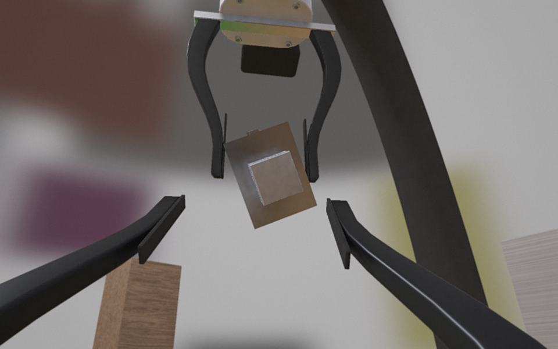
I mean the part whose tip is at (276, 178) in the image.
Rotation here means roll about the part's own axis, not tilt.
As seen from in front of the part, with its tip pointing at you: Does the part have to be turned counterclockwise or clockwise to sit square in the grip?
clockwise
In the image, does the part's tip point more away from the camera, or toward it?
toward
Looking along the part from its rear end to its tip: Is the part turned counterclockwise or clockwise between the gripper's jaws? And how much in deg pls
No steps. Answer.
clockwise, 22.8 degrees
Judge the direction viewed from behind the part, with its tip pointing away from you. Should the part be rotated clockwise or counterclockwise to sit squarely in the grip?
counterclockwise
